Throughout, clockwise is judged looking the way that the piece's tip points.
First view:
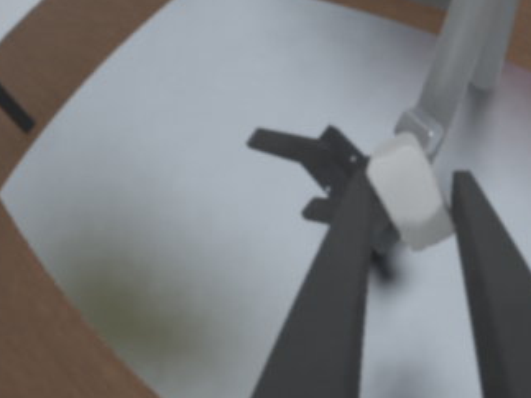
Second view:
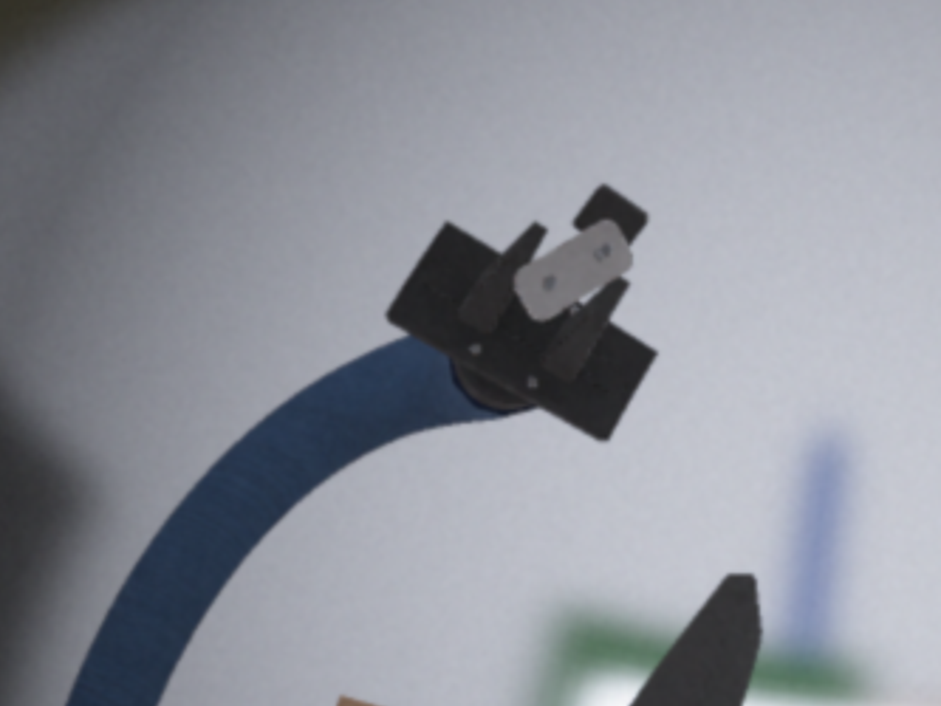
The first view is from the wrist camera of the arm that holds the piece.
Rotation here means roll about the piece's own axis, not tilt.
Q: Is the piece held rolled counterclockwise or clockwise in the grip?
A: counterclockwise

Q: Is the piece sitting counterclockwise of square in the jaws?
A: yes

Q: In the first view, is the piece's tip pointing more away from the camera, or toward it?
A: away
